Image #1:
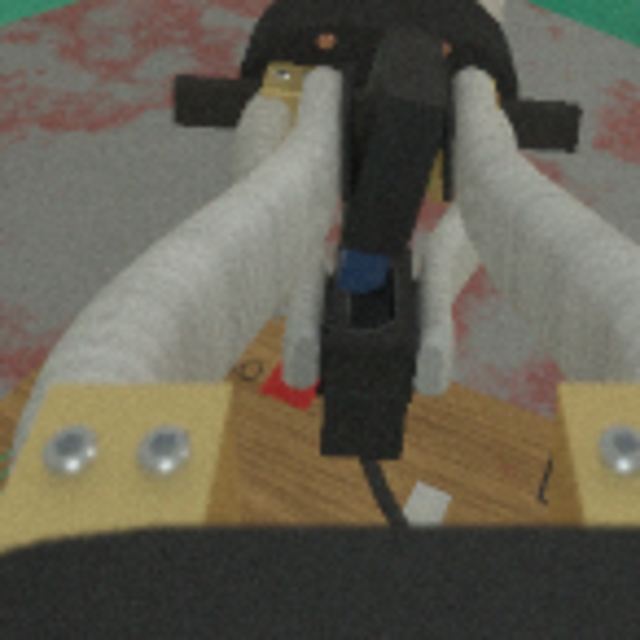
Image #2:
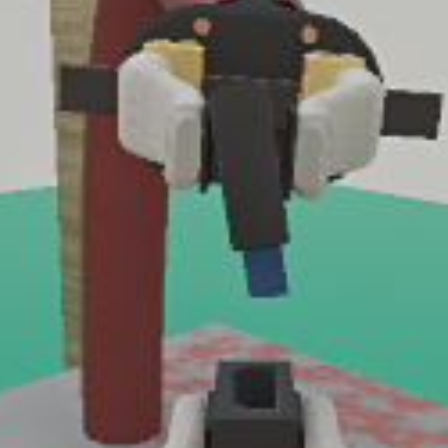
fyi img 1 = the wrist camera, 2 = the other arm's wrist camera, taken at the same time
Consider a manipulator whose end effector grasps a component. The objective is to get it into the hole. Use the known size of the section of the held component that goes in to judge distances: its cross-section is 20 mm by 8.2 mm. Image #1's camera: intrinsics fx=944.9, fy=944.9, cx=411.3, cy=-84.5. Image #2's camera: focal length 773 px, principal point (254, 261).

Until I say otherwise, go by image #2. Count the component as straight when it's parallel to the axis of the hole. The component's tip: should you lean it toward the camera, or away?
away

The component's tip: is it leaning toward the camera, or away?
toward

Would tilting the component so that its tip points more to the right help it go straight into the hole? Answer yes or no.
no

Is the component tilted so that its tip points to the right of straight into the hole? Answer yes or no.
yes

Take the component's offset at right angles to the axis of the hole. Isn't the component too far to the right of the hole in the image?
Yes

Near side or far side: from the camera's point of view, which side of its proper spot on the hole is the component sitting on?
Far side
